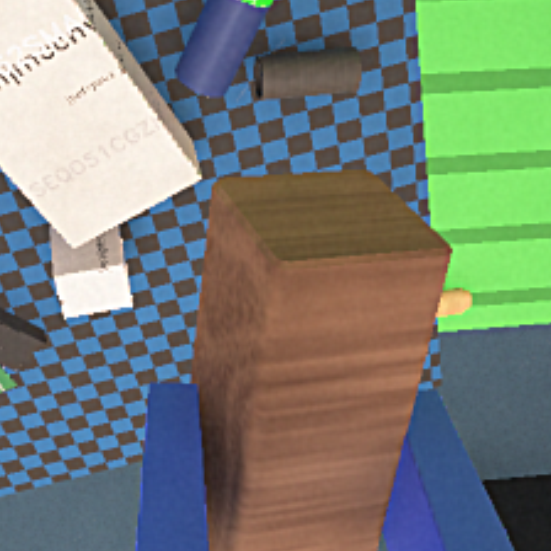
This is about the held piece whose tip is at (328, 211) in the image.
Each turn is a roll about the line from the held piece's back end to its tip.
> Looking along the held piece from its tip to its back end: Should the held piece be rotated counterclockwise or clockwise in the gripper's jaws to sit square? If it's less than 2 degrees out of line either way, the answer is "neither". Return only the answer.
Clockwise
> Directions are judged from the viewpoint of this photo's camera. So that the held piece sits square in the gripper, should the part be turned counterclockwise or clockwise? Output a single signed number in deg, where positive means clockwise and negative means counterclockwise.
17
